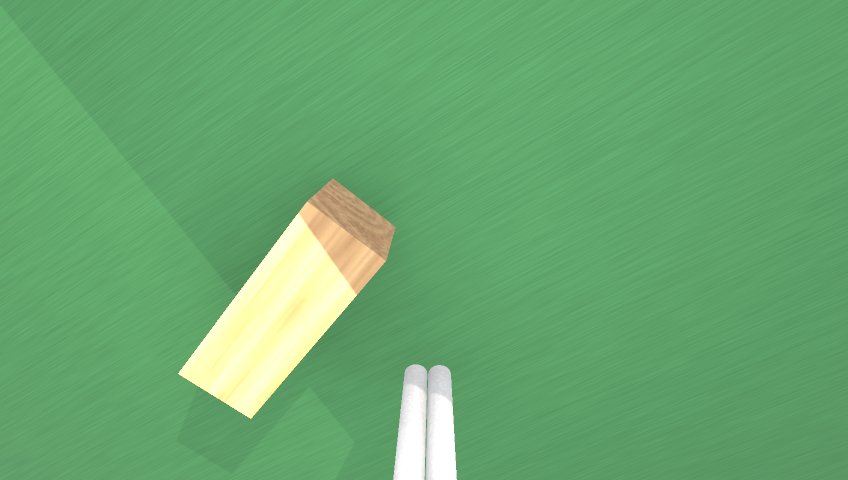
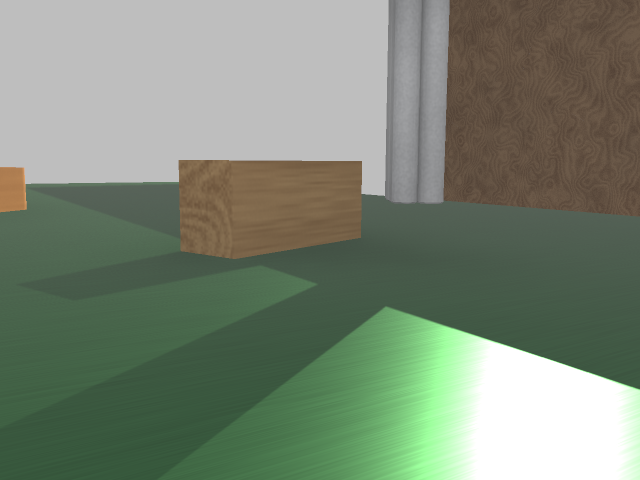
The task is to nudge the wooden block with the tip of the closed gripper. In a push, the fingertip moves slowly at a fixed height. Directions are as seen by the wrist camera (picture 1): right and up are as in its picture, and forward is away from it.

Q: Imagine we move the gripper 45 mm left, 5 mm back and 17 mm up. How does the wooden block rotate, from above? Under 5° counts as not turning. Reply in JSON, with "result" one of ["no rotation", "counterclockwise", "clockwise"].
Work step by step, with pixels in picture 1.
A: The push goes from [427, 394] to [264, 340].
In picture 1, it goes mostly left.
The center of mass is at [292, 296]. Projected to the push's height, it's at [289, 300].
The push's line passes below the center of mass.
Pushing left, below the center of mass, turns it clockwise.
Answer: {"result": "clockwise"}
